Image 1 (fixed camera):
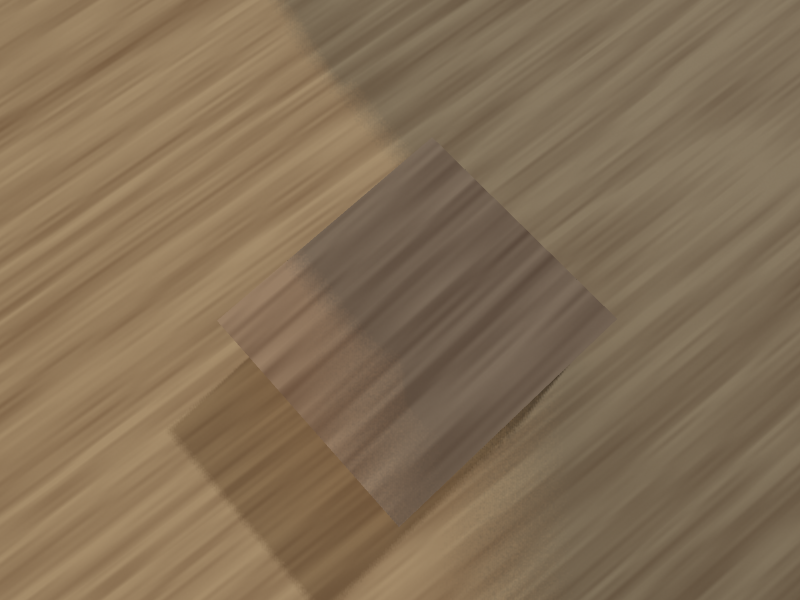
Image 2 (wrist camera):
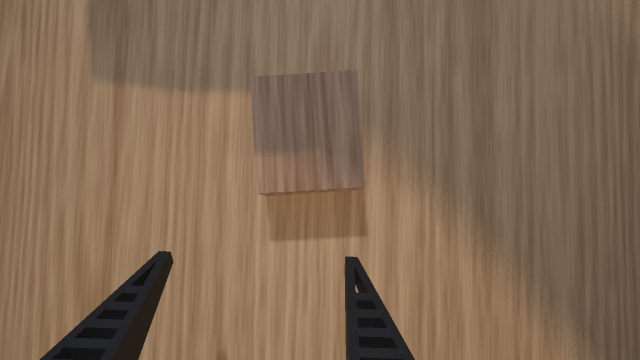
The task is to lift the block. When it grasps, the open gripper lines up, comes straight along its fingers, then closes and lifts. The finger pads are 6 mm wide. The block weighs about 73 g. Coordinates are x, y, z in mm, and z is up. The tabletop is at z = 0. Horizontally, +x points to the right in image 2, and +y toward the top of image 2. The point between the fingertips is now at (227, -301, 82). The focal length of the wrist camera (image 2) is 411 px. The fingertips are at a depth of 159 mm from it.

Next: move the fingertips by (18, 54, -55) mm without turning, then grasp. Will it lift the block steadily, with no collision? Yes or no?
Yes

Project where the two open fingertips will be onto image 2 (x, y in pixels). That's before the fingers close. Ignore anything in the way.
(248, 141) and (374, 144)
